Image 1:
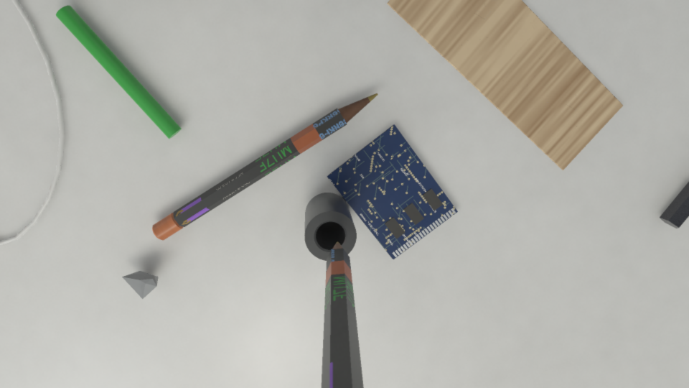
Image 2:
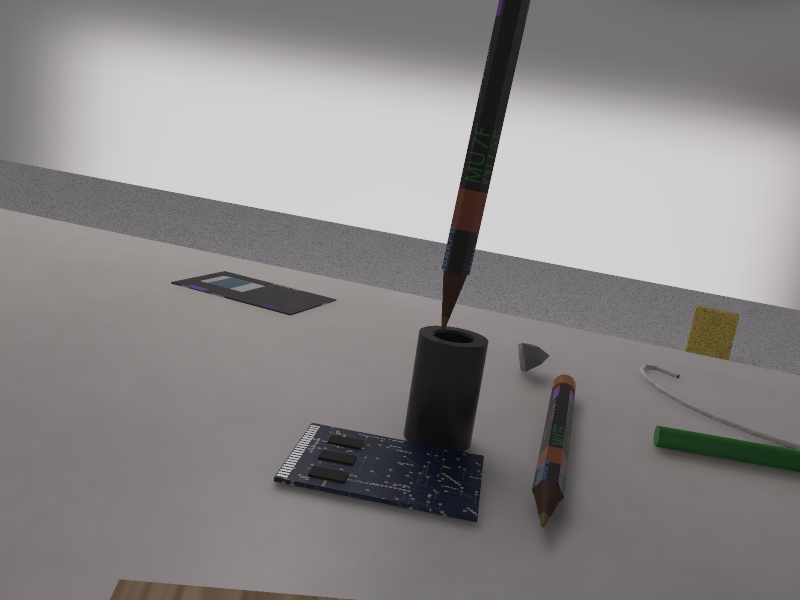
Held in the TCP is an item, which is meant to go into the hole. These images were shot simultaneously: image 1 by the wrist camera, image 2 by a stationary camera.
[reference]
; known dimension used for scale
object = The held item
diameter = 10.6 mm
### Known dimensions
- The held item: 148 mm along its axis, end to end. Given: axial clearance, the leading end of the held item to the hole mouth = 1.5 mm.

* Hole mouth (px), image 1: (330, 236)
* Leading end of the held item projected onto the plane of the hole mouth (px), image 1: (337, 241)
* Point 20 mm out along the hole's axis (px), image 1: (332, 250)
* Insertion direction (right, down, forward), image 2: [-0.14, 0.96, 0.23]

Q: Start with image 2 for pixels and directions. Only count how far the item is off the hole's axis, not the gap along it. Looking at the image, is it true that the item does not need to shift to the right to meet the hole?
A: No

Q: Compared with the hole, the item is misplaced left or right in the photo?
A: Left
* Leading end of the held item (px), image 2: (442, 330)
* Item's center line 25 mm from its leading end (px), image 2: (456, 266)
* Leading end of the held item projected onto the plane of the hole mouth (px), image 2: (442, 334)

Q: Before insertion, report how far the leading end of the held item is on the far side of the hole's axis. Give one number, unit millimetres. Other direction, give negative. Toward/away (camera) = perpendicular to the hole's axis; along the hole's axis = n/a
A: -1
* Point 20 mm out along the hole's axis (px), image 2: (462, 284)
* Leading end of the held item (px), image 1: (337, 242)

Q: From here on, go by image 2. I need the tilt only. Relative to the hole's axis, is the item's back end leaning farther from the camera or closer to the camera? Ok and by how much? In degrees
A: 1° farther

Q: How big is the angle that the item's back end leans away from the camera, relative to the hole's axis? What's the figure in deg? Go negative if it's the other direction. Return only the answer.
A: 1
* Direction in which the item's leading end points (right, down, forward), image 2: [-0.19, 0.96, 0.21]
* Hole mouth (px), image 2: (453, 336)
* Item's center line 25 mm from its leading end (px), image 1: (338, 259)
